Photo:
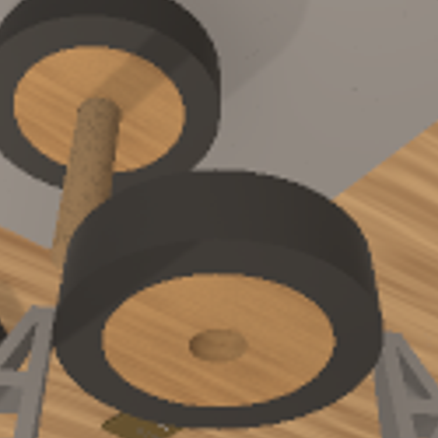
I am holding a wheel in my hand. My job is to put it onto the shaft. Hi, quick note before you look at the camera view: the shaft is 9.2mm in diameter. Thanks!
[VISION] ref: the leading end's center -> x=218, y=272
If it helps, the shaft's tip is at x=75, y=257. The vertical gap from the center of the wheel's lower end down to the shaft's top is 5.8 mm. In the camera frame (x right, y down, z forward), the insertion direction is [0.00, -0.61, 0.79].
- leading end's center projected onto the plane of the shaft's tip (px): x=218, y=244
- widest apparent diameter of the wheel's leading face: 305 px
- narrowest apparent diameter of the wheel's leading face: 191 px
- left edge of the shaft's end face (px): x=50, y=256
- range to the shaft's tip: 15.8 cm
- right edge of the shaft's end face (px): x=101, y=259

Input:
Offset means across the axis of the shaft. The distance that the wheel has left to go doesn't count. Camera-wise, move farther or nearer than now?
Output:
Farther

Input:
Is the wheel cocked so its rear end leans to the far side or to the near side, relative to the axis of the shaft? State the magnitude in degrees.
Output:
0 deg
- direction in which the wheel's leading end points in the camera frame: [0.00, -0.61, 0.79]

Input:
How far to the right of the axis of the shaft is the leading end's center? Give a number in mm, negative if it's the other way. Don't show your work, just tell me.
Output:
25

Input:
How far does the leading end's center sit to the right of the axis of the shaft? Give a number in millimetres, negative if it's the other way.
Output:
25
